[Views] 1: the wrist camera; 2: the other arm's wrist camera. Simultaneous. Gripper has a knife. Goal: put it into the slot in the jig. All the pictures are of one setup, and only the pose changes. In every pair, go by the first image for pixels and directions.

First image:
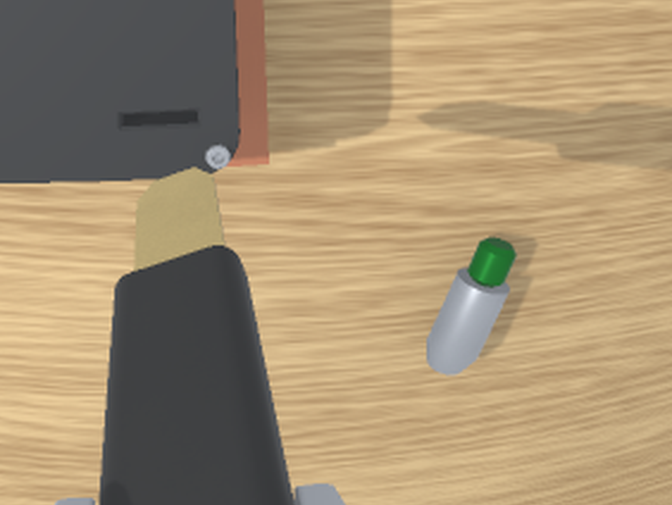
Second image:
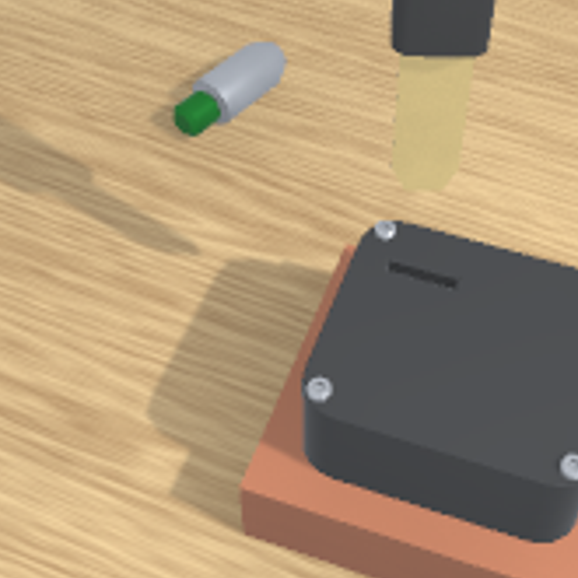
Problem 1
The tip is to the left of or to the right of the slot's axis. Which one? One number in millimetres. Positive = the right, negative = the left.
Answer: 2.7

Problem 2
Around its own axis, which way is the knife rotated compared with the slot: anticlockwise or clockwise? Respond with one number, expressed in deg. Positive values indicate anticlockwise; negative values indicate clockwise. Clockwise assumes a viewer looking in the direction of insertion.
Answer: 18

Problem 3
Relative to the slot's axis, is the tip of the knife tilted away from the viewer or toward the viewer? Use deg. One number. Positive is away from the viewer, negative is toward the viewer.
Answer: 0

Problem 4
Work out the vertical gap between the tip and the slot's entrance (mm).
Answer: 28.2

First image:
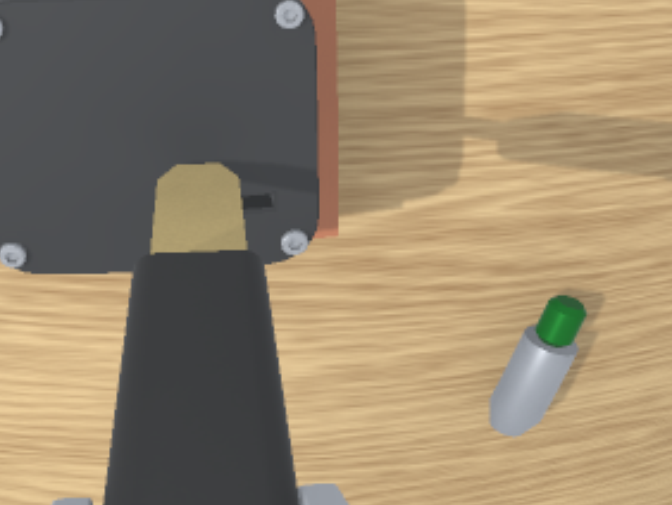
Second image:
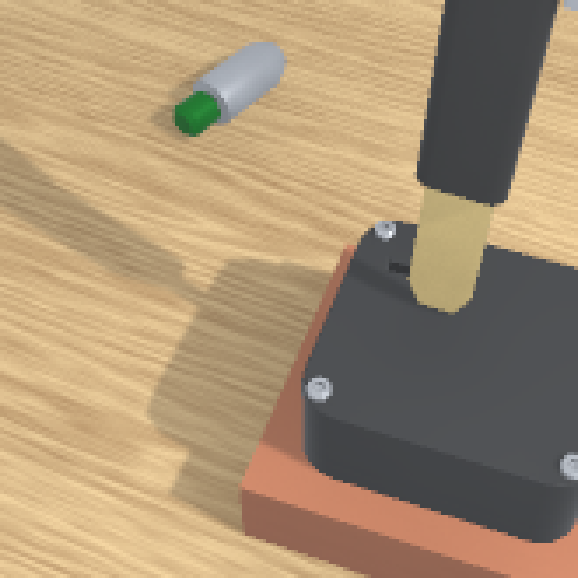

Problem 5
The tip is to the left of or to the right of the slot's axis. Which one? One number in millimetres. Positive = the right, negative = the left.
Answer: -5.5

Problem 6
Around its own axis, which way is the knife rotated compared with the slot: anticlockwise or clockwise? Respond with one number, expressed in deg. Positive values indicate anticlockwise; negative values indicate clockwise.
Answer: 0

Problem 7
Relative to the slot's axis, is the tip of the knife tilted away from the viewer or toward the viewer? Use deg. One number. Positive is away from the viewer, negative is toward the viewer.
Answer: -1

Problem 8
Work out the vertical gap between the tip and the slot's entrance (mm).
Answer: 2.0

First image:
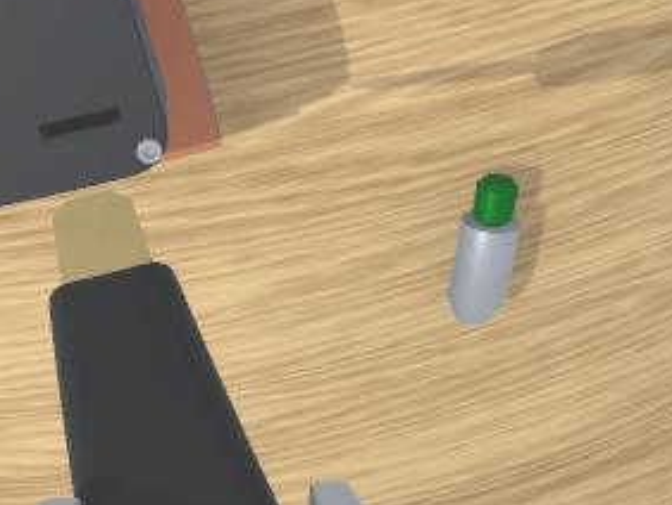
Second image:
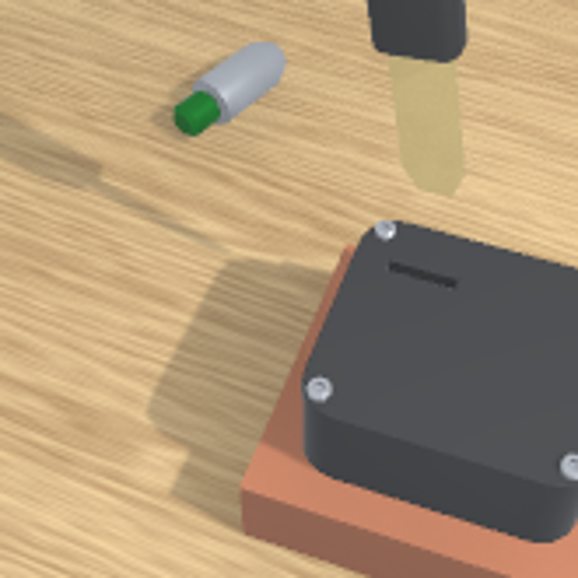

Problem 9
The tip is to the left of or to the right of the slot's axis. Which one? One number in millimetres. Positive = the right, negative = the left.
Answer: 4.5

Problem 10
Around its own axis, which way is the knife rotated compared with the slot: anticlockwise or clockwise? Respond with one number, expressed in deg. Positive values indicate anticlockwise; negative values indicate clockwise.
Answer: -3

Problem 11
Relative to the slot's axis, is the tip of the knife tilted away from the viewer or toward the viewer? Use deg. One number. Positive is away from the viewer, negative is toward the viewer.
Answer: 4

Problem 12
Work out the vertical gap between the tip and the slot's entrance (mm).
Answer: 21.4

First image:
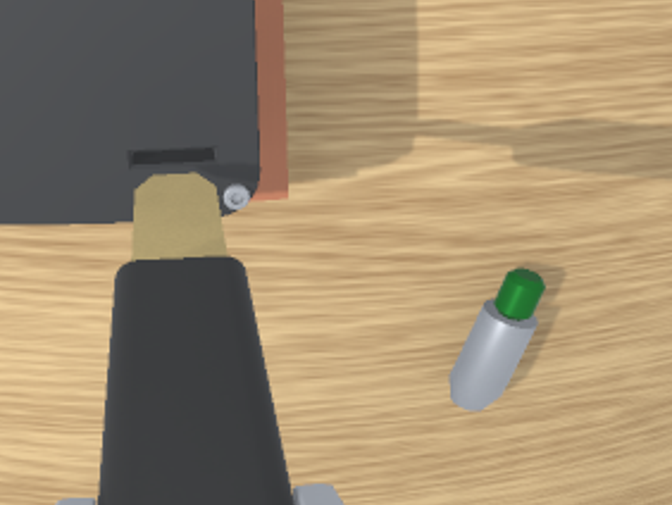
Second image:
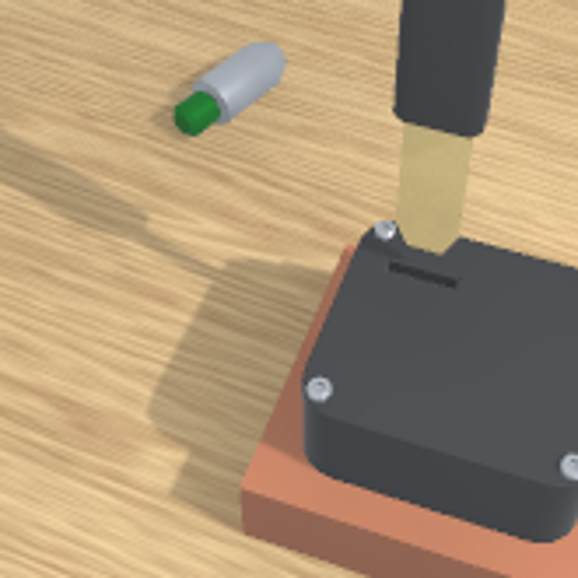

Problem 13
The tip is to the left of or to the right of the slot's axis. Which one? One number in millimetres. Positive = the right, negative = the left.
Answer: 0.0

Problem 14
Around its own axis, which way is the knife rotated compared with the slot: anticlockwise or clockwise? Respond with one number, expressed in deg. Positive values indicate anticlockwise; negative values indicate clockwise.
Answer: 0

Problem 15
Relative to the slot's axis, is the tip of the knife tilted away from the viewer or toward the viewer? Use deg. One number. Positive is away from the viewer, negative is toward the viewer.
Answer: 0

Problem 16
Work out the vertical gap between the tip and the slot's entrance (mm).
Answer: 9.8
